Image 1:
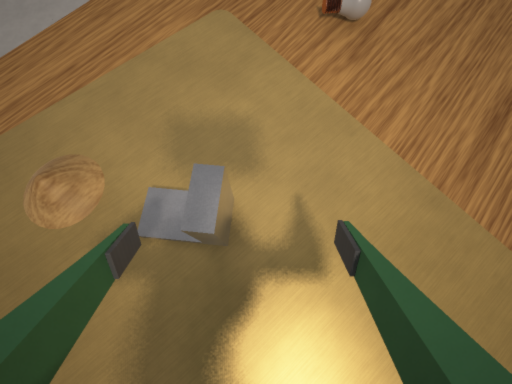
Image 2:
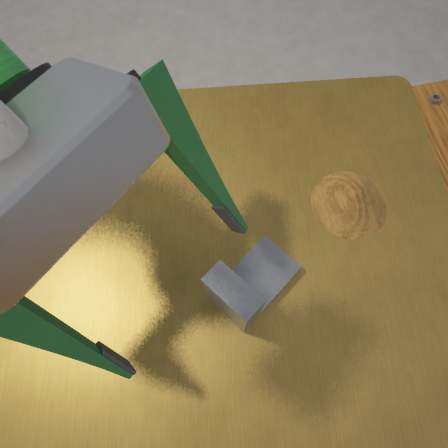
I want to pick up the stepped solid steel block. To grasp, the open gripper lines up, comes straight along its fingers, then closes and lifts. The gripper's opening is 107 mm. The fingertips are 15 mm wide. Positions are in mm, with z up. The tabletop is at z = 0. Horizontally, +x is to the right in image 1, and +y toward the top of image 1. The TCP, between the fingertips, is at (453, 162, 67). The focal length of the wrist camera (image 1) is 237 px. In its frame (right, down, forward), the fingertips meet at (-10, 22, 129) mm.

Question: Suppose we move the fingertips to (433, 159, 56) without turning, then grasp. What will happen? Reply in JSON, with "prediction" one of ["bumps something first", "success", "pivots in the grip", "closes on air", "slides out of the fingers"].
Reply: {"prediction": "slides out of the fingers"}

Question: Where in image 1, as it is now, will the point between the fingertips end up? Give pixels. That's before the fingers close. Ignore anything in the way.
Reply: (203, 242)
